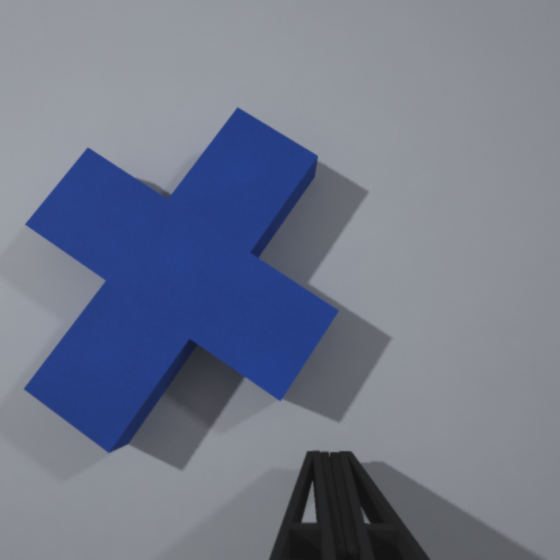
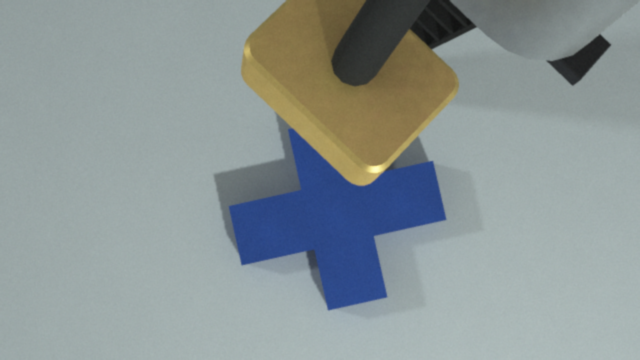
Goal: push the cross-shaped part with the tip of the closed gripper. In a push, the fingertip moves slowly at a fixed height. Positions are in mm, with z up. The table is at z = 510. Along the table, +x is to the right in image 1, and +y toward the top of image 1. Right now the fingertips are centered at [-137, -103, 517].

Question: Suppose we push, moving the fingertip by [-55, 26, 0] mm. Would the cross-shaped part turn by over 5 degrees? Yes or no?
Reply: Yes
